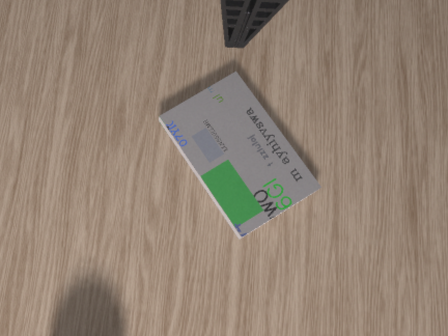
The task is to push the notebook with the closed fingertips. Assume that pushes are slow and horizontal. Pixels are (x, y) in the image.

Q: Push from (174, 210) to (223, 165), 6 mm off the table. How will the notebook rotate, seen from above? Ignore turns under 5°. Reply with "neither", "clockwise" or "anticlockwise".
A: neither
